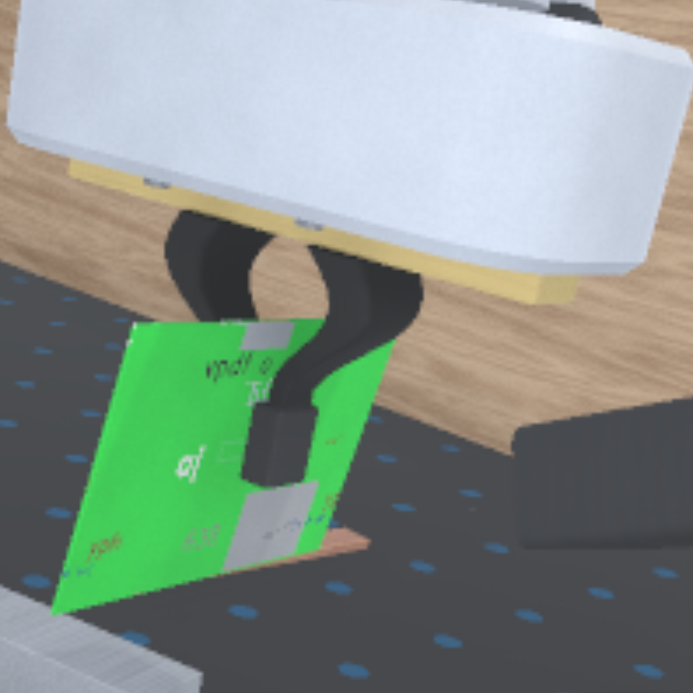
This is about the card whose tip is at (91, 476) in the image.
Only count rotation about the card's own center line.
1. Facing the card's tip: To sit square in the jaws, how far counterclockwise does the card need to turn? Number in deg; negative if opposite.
+8
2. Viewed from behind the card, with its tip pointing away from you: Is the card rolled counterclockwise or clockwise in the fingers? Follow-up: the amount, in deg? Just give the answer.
counterclockwise, 8°
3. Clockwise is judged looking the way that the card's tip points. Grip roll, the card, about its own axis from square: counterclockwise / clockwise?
counterclockwise
